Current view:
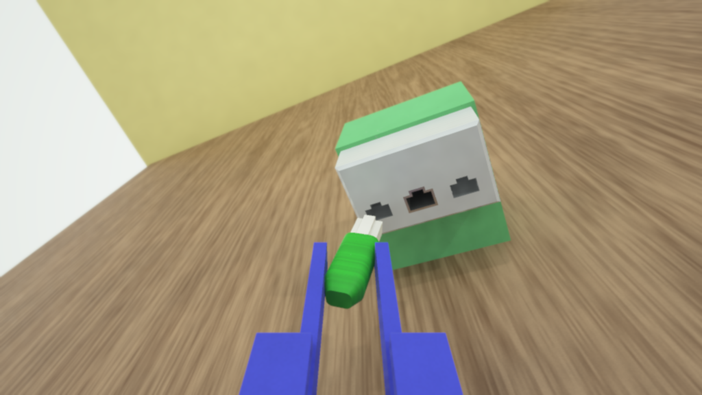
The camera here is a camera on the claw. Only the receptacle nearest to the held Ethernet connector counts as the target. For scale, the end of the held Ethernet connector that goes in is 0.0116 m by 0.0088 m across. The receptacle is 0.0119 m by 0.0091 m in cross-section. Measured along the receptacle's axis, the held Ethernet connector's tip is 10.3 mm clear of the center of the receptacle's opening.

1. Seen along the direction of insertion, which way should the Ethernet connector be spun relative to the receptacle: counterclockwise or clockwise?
It should be spun counterclockwise.
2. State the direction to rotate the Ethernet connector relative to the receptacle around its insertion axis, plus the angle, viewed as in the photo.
counterclockwise, 21.9°
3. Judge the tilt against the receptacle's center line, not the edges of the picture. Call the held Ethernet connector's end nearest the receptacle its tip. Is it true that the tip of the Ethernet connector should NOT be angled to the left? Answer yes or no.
no
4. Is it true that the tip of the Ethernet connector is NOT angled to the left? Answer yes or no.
yes
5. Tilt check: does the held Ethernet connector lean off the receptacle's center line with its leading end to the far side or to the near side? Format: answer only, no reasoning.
Near side
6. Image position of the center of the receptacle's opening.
(379, 213)
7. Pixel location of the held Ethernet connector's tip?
(369, 225)
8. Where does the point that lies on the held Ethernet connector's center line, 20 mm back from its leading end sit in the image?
(359, 251)
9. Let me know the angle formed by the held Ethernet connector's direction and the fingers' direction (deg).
15.8
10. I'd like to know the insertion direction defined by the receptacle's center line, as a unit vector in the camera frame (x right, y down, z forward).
[0.10, -0.47, 0.88]
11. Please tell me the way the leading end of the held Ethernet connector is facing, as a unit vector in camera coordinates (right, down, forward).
[0.27, -0.48, 0.84]
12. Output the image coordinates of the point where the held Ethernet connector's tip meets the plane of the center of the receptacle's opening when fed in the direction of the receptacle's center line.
(371, 214)
